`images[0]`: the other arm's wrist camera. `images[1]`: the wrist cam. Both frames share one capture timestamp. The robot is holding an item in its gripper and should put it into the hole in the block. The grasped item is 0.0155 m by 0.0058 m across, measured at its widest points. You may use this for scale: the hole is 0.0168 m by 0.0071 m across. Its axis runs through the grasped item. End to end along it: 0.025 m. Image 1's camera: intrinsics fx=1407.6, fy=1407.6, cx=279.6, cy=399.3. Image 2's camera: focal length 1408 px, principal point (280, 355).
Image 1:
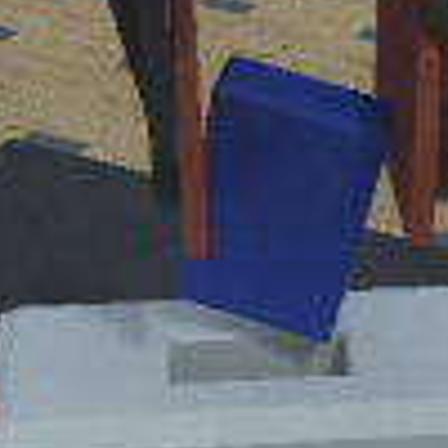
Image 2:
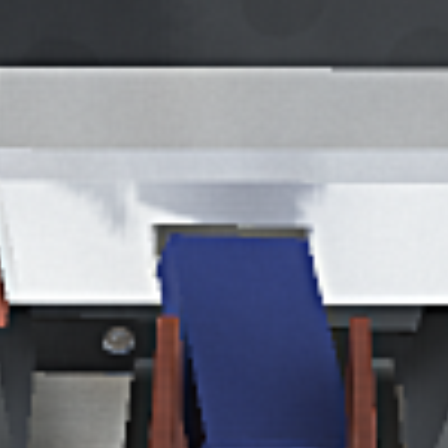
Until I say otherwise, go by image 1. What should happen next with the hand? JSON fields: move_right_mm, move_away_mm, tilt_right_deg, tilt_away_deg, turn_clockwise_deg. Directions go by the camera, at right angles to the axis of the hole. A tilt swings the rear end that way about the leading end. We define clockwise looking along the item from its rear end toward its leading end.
{"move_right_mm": 0.0, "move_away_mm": -3.7, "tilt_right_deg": -11, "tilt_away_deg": 10, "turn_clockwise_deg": -17}
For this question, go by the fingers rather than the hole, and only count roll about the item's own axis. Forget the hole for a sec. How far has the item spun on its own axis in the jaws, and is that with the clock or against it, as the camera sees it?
18 degrees with the clock
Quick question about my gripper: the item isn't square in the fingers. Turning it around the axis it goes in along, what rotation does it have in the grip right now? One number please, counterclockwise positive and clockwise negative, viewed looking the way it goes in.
-18°
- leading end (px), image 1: (258, 306)
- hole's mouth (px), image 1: (259, 354)
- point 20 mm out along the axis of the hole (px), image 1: (253, 170)
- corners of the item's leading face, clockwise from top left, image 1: (195, 272), (330, 313), (321, 341), (183, 299)
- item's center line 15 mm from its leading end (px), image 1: (286, 187)
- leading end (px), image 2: (231, 247)
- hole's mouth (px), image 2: (230, 251)
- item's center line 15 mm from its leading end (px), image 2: (255, 368)
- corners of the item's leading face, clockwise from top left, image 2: (173, 233), (298, 238), (285, 261), (163, 257)
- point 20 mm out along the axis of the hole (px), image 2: (226, 393)
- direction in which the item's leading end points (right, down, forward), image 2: [-0.18, -0.85, 0.49]
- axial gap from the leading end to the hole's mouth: 3.1 mm
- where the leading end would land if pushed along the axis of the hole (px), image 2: (231, 227)
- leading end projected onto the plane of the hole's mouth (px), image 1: (258, 332)
